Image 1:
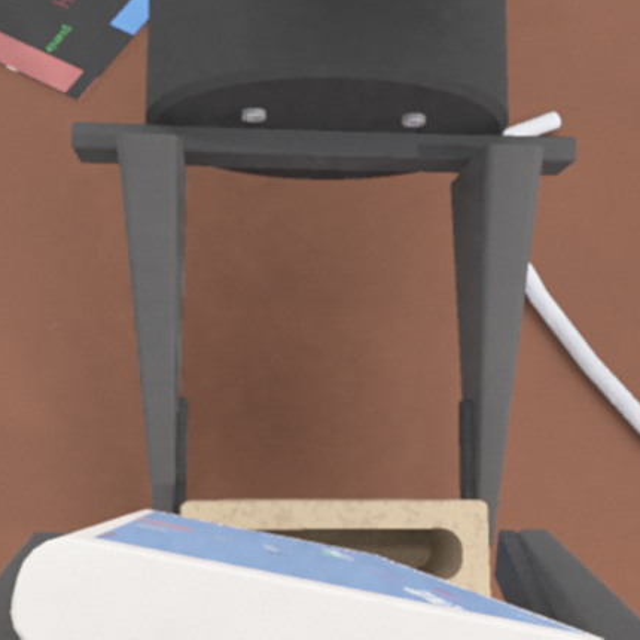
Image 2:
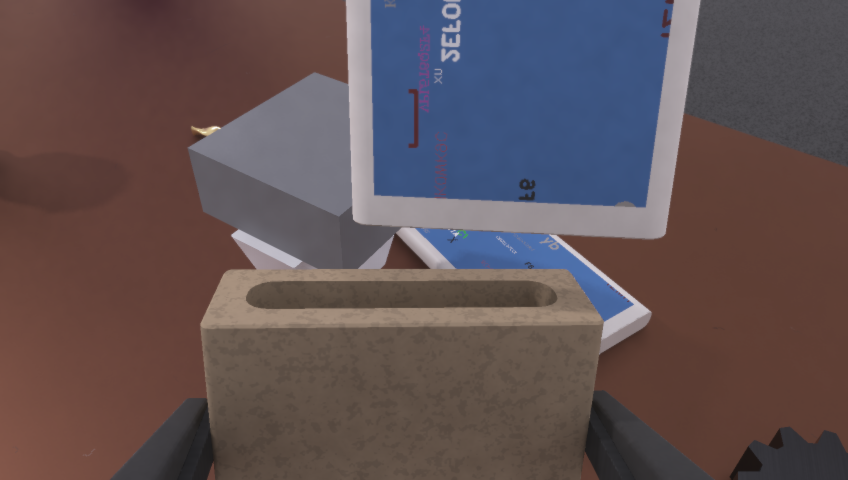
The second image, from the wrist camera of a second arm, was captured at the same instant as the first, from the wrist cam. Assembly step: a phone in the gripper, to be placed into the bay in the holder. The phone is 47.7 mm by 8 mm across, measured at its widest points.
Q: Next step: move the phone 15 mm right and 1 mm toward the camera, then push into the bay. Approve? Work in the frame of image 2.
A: Not yet. That move goes the wrong way. Twist the phone 11 degrees counterclockwise, as seen from its rear end. Shift the phone 15 mm left and 1 mm toward the camera. Then slide it straight in.
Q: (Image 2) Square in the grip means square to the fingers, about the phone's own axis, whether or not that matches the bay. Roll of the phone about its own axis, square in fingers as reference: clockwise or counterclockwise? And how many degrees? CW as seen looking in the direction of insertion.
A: clockwise, 11 degrees
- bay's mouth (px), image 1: (336, 555)
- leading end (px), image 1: (258, 554)
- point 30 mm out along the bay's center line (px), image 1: (355, 566)
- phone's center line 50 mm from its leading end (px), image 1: (279, 578)
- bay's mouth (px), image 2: (404, 293)
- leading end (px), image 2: (505, 224)
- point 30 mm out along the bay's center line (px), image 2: (409, 106)
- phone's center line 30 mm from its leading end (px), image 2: (517, 21)
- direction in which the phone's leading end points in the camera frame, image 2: [-0.01, 0.93, 0.37]
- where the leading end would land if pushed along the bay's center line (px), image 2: (499, 295)
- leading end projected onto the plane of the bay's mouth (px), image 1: (257, 551)
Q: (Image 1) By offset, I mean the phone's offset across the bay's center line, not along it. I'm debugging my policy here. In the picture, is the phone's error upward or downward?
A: Upward
